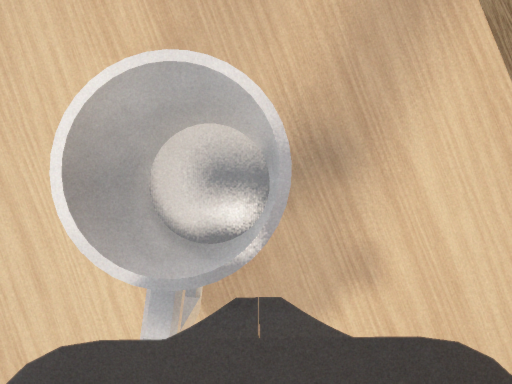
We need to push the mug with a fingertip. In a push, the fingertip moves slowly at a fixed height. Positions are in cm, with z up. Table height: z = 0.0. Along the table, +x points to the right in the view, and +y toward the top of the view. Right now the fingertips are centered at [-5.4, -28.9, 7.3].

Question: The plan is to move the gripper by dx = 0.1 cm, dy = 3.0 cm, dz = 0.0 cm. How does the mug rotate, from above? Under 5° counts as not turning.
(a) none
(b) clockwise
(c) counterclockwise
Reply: c
